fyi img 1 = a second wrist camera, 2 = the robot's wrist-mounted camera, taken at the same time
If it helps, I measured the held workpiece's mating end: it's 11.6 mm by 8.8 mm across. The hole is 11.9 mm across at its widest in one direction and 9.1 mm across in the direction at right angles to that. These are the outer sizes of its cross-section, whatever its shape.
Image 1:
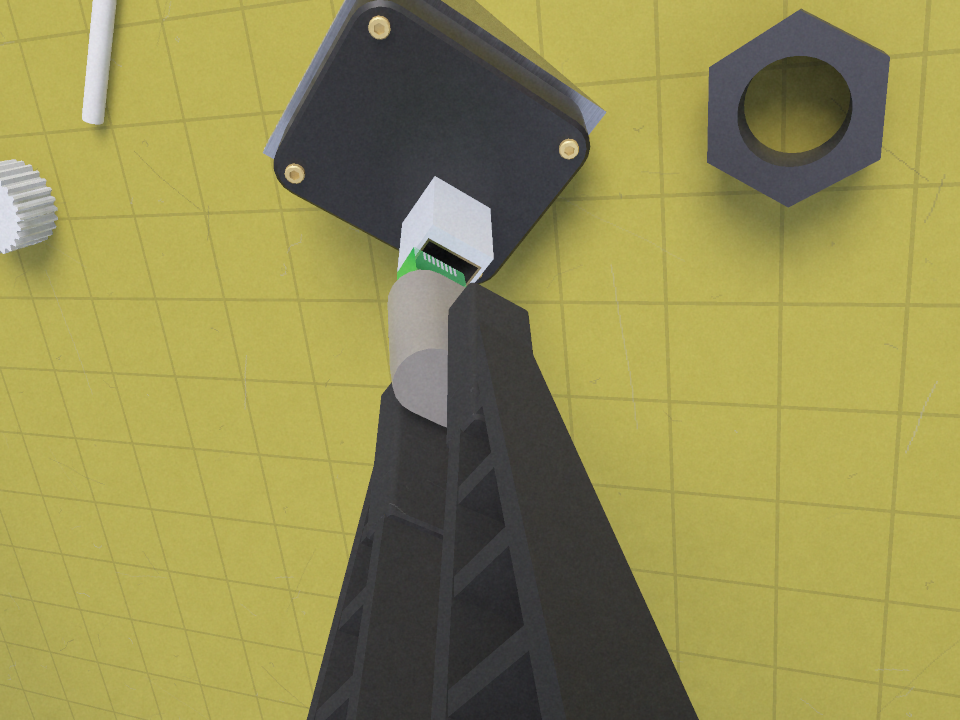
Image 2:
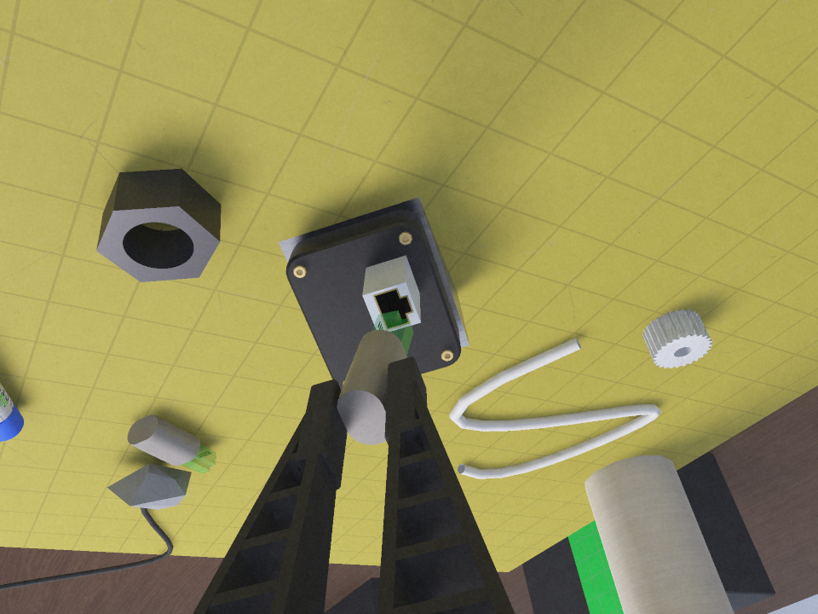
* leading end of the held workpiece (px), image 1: (430, 272)
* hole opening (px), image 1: (445, 266)
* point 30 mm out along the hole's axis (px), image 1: (443, 357)
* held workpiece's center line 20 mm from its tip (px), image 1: (437, 319)
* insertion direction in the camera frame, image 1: [-0.02, -0.62, 0.79]
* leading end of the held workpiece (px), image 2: (394, 328)
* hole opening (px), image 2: (391, 309)
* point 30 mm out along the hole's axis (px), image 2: (389, 359)
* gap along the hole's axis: 5.8 mm
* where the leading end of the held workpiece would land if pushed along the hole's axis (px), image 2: (394, 319)
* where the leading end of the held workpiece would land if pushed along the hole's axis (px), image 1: (431, 257)

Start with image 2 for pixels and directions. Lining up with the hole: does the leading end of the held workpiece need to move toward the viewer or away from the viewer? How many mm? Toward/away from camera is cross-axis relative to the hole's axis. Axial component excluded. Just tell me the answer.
3.5 mm toward

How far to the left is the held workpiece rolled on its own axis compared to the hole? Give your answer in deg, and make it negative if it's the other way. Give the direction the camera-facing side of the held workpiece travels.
0

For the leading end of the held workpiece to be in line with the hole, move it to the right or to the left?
left

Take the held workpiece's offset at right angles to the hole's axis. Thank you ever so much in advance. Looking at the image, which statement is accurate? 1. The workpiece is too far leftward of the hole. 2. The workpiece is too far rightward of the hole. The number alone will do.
2

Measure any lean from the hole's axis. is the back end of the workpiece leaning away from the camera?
yes

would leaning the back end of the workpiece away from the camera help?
no
